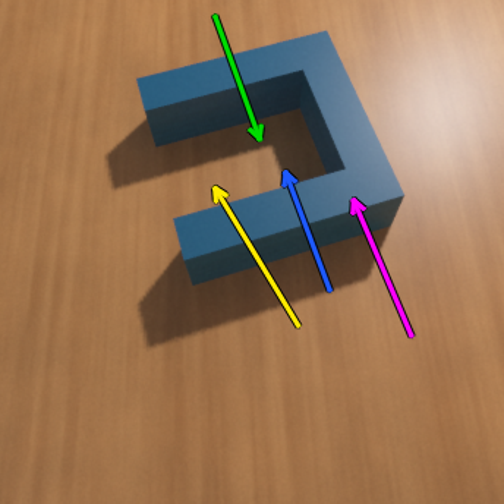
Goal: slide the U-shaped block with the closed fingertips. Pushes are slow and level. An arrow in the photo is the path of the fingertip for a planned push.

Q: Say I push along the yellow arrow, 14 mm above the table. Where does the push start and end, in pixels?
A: From (298, 325) to (215, 188)

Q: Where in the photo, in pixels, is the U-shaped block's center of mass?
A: (280, 147)

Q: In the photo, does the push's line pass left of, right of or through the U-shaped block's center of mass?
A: Left of it

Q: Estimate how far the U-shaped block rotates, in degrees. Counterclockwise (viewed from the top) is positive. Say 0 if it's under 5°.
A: -33
